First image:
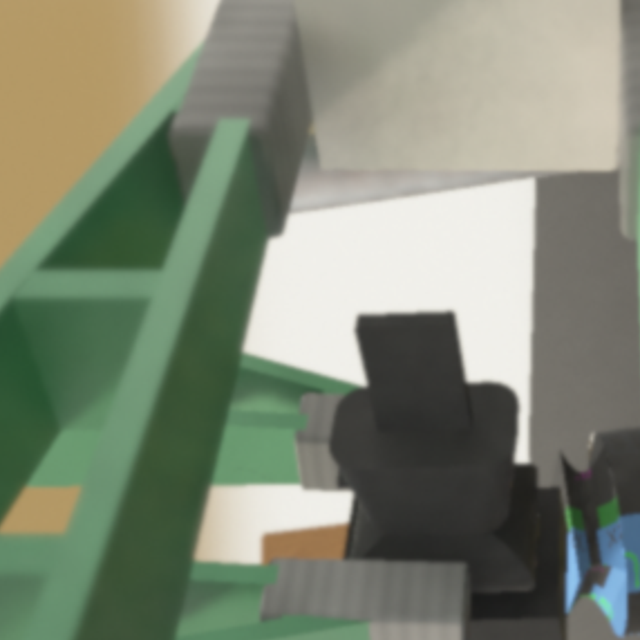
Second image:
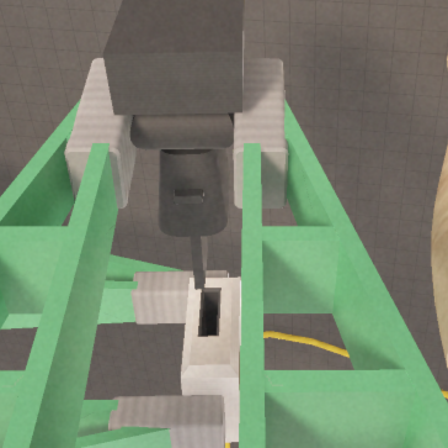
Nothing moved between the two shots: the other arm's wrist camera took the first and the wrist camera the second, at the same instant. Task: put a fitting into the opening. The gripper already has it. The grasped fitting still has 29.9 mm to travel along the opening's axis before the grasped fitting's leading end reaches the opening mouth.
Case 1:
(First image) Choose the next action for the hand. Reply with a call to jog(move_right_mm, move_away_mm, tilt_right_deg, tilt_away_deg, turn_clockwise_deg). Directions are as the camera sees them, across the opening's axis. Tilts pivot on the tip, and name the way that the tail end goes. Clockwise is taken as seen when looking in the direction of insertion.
jog(12.9, -1.8, -3, 1, 0)
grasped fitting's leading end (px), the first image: (404, 318)
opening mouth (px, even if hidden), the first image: (495, 145)
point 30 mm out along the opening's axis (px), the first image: (504, 318)
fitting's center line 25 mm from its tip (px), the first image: (428, 439)
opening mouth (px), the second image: (209, 311)
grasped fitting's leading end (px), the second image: (201, 269)
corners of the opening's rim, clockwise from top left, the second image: (203, 289), (218, 289), (216, 334), (200, 334)
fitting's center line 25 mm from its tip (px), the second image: (194, 183)
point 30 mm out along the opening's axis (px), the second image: (204, 229)
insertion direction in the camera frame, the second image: [0.00, 0.82, 0.58]
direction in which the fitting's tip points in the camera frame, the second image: [0.02, 0.85, 0.53]
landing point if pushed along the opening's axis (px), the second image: (207, 351)
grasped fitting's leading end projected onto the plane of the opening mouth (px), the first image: (383, 145)
